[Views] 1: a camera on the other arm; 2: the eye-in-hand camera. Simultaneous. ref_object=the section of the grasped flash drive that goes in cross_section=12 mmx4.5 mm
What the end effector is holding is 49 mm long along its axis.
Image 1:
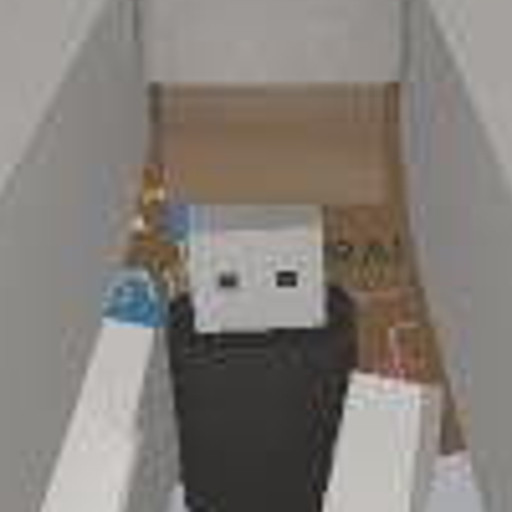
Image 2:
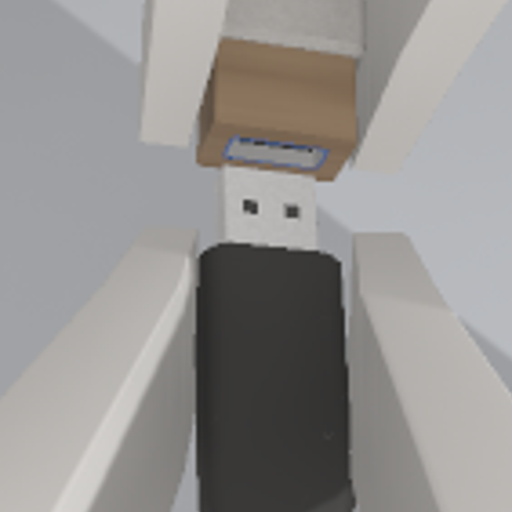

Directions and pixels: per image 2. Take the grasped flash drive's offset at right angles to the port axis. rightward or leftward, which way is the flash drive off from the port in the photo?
leftward
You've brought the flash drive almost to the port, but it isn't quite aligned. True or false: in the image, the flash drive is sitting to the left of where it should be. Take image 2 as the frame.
True
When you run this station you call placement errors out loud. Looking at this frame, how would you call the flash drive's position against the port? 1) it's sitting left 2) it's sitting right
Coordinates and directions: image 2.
1
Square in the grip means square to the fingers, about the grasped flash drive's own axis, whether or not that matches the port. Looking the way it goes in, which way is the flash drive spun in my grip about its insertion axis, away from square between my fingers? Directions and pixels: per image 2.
Clockwise
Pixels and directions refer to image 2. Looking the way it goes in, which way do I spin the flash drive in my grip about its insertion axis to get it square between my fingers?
Counterclockwise
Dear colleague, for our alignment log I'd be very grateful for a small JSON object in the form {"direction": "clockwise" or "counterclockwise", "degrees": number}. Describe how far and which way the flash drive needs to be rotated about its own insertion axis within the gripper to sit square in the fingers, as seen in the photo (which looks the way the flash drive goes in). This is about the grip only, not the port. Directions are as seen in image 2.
{"direction": "counterclockwise", "degrees": 18}
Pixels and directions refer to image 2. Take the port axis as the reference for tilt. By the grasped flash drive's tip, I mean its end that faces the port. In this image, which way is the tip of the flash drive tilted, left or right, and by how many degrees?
Left, 2 degrees
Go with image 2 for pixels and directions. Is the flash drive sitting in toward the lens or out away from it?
in
